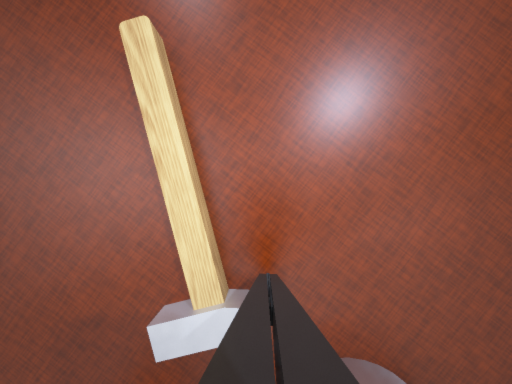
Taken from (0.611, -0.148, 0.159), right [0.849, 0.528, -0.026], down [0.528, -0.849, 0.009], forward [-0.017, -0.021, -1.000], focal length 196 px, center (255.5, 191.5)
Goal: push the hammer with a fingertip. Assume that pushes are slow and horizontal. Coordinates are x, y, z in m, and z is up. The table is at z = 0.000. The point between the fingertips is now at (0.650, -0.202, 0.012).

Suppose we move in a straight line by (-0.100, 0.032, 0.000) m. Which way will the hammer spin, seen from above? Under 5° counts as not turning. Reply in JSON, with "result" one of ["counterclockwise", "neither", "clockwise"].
{"result": "counterclockwise"}
